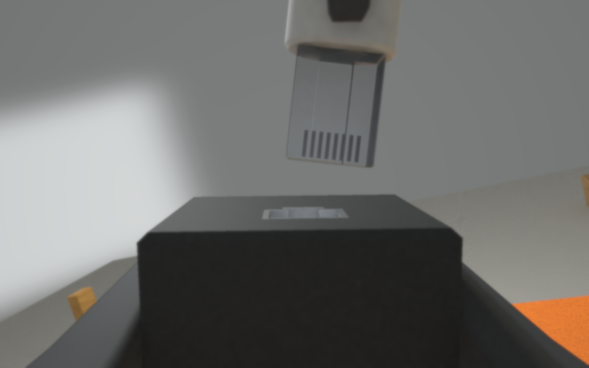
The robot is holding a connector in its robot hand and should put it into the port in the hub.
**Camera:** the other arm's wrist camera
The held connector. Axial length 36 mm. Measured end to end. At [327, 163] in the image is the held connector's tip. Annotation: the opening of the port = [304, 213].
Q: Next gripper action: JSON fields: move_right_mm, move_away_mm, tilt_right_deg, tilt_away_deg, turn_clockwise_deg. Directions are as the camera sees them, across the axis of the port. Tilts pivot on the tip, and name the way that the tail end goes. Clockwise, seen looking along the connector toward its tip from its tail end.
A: {"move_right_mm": -3.6, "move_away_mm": 14.6, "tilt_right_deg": -6, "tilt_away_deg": -5, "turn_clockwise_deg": -1}
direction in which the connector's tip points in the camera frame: [-0.11, 0.99, 0.04]
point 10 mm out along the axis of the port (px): [304, 155]
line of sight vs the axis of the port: 80 degrees
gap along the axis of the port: 9.7 mm
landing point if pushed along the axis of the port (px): [327, 232]
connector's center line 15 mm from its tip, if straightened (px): [327, 52]
